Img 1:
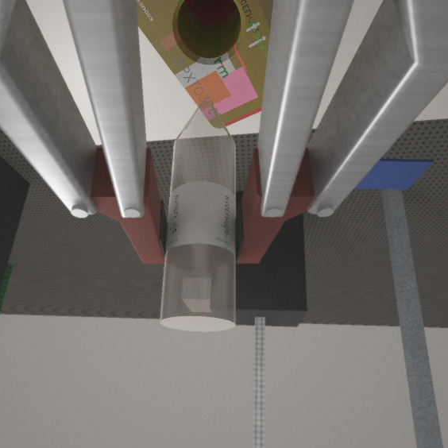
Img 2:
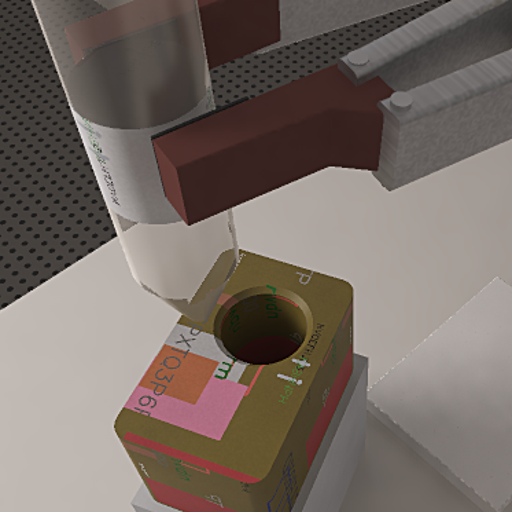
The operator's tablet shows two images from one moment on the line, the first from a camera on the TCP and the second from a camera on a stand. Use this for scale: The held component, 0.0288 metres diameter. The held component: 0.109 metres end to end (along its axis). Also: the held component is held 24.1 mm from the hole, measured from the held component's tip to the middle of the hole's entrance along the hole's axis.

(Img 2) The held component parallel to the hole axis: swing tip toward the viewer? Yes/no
yes
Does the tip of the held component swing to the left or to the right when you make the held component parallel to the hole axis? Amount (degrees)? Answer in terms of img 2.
right, 1 deg
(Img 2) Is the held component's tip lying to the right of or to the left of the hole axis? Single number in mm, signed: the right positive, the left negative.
-18.6
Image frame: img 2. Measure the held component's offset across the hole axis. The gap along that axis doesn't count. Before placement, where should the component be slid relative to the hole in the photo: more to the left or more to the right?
It should be slid more to the right.
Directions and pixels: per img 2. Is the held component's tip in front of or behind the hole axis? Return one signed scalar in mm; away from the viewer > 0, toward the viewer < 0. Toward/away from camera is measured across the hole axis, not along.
-7.9
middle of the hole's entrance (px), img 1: (208, 29)
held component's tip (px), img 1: (206, 107)
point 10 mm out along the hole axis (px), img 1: (207, 44)
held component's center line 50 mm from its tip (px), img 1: (202, 193)
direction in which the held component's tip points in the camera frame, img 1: [0.04, -0.95, 0.32]
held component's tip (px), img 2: (199, 311)
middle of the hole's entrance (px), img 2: (263, 324)
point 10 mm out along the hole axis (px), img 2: (260, 306)
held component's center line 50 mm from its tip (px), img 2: (167, 191)
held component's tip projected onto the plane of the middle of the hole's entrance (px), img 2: (211, 356)
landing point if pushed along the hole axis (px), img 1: (209, 71)
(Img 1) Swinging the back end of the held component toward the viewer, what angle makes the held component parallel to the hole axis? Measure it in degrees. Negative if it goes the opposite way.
0
